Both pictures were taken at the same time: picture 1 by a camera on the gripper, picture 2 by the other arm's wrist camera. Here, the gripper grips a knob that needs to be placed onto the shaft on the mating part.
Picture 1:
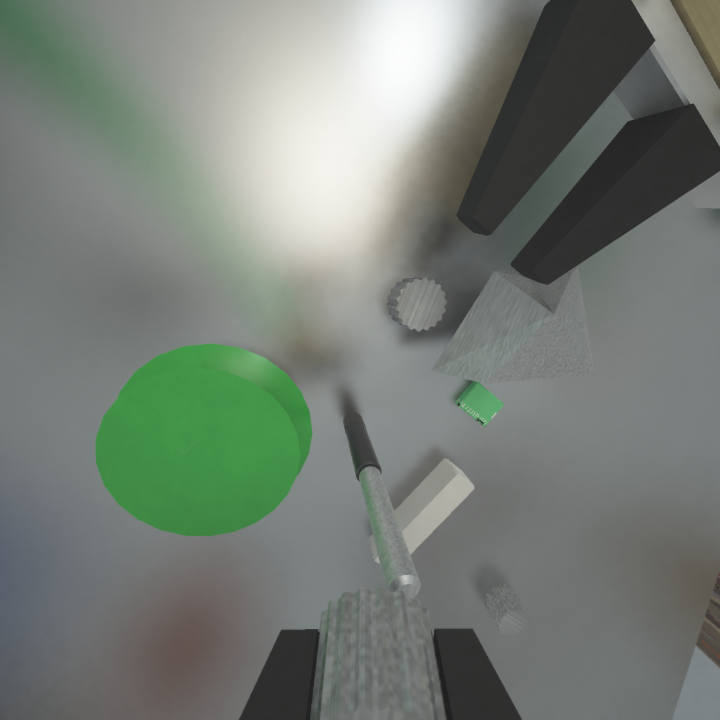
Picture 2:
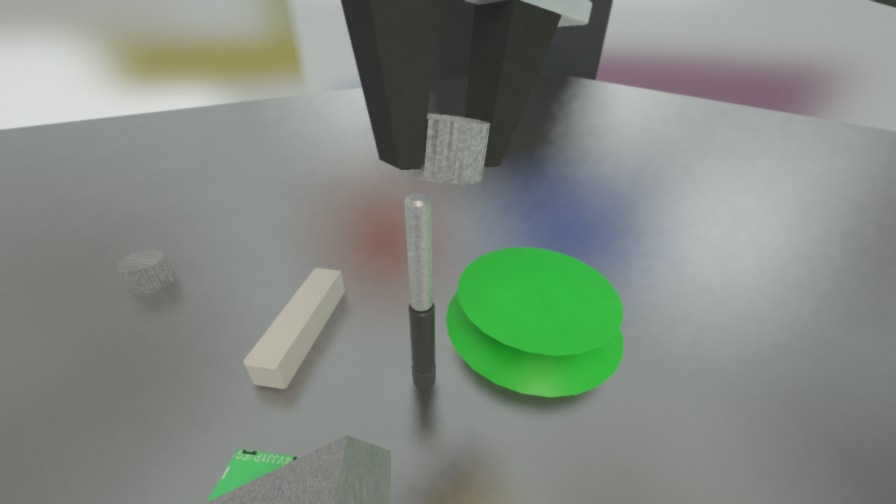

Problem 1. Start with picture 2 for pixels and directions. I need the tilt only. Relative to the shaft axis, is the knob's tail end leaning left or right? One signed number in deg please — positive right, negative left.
6
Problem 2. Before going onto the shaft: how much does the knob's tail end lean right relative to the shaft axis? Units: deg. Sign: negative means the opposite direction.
6
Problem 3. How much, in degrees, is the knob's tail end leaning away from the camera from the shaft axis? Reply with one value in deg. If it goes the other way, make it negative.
10
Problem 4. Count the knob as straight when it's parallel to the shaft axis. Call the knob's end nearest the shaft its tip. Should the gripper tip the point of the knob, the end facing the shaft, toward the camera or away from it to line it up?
Away from it
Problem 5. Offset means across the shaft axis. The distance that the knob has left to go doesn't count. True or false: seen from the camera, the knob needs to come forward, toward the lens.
True
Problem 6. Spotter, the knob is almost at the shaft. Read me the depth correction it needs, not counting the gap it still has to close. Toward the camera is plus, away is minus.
+2.8 mm
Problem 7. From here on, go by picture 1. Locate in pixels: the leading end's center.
[375, 623]
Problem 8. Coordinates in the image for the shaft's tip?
[405, 593]
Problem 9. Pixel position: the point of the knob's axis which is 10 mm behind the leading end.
[377, 692]
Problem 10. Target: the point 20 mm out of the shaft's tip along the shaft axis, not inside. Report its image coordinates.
[443, 716]
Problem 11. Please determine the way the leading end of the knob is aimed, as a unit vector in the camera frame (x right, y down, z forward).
[0.01, -0.35, 0.94]
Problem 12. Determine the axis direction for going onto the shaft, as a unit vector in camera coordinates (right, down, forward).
[-0.16, -0.25, 0.95]
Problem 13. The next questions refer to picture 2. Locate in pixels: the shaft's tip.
[417, 196]
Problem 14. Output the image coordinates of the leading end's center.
[444, 174]
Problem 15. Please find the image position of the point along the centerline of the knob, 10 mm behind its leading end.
[448, 140]
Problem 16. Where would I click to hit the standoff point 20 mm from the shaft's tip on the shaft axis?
[415, 129]
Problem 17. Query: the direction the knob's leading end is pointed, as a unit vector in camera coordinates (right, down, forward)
[-0.11, 0.91, 0.41]
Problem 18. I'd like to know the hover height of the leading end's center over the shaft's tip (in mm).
5.8
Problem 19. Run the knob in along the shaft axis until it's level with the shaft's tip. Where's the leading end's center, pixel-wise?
[444, 192]
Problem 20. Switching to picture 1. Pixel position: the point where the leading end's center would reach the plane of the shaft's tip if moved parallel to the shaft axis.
[369, 594]
